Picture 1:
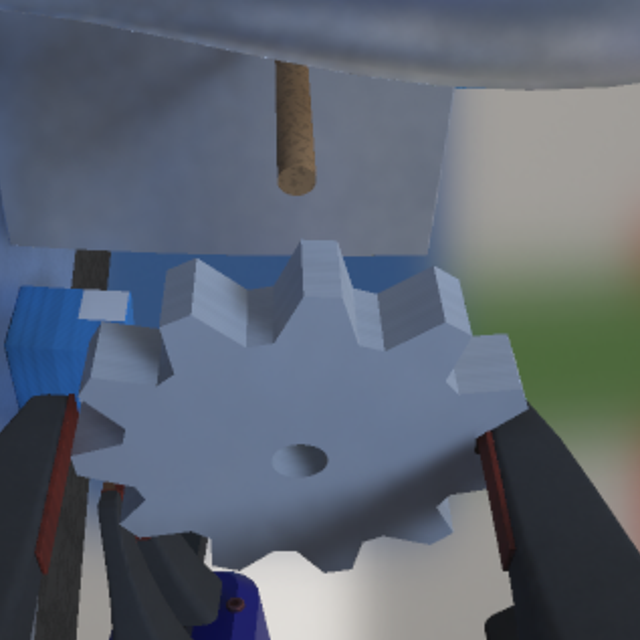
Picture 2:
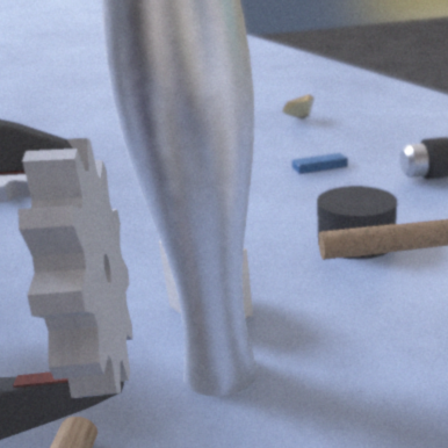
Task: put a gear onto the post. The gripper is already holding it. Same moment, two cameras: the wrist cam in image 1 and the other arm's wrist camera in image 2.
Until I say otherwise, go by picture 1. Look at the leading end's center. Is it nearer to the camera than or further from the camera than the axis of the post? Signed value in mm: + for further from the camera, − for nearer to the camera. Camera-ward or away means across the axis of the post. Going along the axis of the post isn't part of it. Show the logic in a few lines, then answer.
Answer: Picture 1: leading end at (298, 404), post at (296, 181)
Picture 2: leading end at (107, 268), post at (321, 246)
Let g be the gap along the axis, d the offset away from picture 1's camera, and s the offset to the right in picture 1
s ≈ -0.9 mm
In picture 1 it looks 28.1 mm out along the axis: 0.64 g + 0.76 d = 28.1
In picture 2 it looks 46.3 mm out along the axis: 0.98 g - 0.18 d - 0.07 s = 46.3
Solving: g = 46.7 mm, d = -2.4 mm
Answer: -2.4
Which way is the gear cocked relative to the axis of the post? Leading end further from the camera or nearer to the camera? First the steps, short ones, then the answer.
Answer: Leading end at (298, 404)
10 mm back along its center line: (299, 467)
If it were straight, that would be at (299, 471)
The difference has a component of 3.5 px nearer to the camera
At about 4.43 px/mm, that's 3.5 / 4.43 = 0.8 mm
Its rear end leans asin(0.8 / 10) = 5° that way, so its leading end points further from the camera
Answer: further
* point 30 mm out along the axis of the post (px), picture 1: (302, 319)
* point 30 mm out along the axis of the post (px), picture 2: (186, 260)
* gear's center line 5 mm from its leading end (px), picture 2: (83, 270)
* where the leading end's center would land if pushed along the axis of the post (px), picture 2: (319, 245)
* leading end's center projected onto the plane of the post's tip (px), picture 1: (291, 169)
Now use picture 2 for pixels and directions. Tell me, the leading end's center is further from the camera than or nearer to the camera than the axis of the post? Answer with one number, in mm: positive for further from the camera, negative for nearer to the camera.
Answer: 2.7
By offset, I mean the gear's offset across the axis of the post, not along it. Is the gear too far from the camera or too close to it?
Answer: Too far from the camera, by 2.7 mm.
